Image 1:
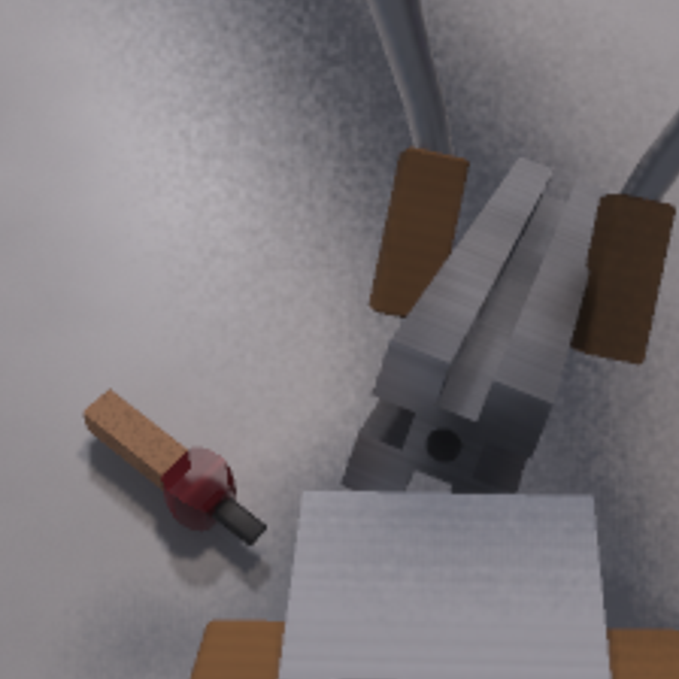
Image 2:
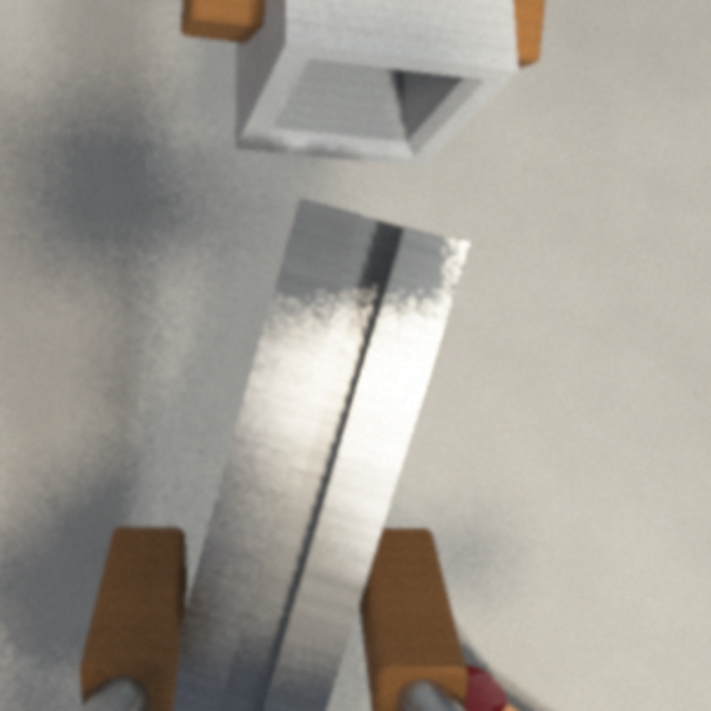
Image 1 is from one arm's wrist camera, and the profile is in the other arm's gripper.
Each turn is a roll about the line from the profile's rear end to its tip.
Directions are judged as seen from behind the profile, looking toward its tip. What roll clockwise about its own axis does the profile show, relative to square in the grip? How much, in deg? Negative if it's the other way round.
-5
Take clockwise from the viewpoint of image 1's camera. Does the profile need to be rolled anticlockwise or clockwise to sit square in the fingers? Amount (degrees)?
Anticlockwise, 5°
